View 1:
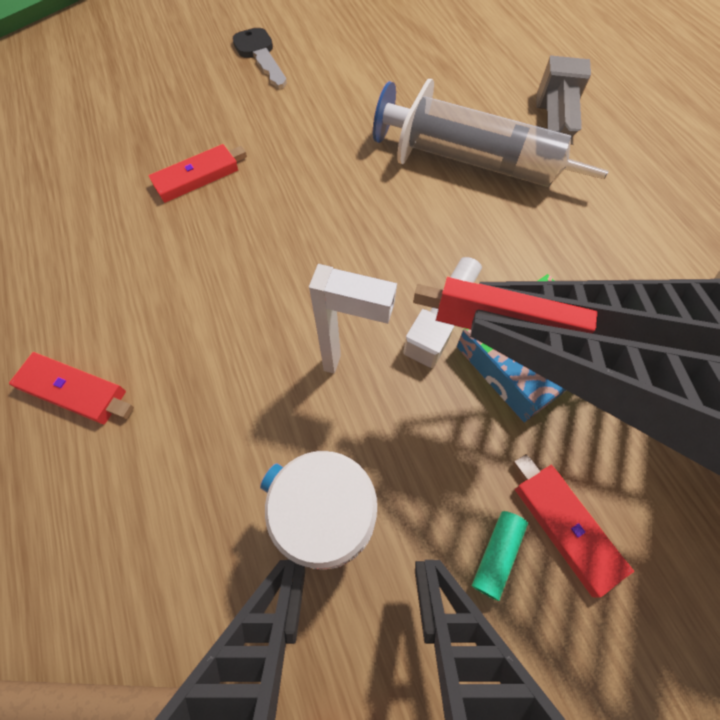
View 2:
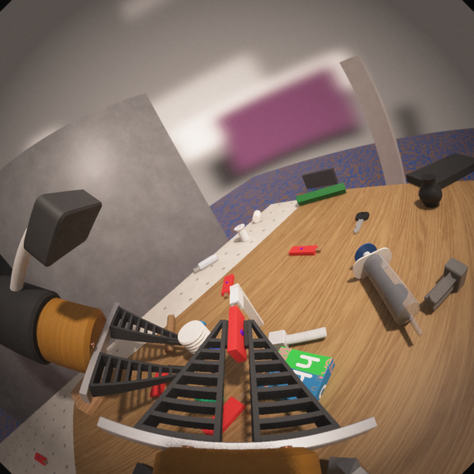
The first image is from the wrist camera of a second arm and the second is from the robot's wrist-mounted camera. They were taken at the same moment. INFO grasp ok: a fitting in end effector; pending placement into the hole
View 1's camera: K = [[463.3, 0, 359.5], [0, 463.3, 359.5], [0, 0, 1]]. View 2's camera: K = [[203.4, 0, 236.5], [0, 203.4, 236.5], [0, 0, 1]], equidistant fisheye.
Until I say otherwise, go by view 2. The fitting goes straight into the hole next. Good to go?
No. Move the fitting 4.5 mm further from the camera. Then guide it straight in.

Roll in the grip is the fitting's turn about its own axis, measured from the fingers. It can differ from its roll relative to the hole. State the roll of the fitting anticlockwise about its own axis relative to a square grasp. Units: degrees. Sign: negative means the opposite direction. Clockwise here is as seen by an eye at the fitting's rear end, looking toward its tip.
+27

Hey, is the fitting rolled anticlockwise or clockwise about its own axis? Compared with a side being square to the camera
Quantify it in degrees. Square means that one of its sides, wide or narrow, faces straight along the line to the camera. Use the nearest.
Hard to tell from this view: somewhere between 11° clockwise and 39° anticlockwise. I'd look again from closer, or from another side.

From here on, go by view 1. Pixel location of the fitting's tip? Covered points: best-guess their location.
(414, 293)

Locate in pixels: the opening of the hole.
(392, 304)

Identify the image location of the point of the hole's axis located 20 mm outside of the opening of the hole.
(467, 322)

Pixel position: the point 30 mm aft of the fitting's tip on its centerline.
(531, 321)

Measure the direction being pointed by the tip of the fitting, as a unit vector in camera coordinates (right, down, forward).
[-0.96, -0.25, 0.12]

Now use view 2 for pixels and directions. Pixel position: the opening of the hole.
(236, 306)

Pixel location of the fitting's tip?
(237, 306)

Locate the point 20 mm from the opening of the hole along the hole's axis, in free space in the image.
(236, 325)

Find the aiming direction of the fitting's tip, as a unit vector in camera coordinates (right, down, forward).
[0.00, -0.39, 0.92]

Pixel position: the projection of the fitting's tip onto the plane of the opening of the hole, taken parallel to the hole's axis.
(237, 301)

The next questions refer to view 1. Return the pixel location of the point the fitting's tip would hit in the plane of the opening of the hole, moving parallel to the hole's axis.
(395, 288)
